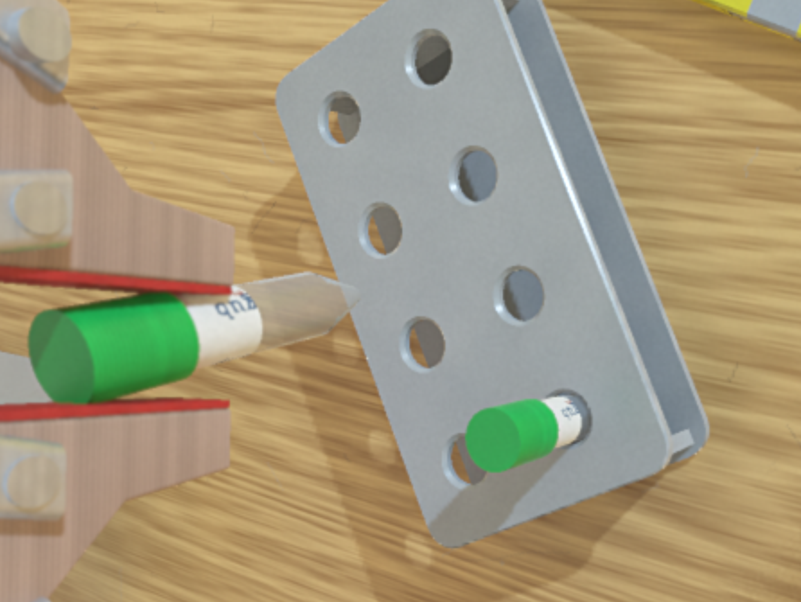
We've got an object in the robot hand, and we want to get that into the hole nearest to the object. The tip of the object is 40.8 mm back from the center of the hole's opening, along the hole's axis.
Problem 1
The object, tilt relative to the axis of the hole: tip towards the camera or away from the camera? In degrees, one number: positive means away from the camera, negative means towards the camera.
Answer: -2
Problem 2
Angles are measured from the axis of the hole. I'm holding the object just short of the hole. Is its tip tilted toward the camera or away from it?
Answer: Toward the camera.
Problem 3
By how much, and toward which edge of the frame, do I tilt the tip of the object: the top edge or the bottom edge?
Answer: 8° toward the bottom edge
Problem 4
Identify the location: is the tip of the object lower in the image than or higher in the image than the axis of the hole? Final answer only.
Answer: Higher
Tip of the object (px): [354, 295]
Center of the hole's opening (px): [518, 295]
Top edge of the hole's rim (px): [517, 269]
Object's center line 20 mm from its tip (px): [230, 322]
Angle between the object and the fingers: 13°
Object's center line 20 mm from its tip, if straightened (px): [231, 298]
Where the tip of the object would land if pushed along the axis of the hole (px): [518, 290]
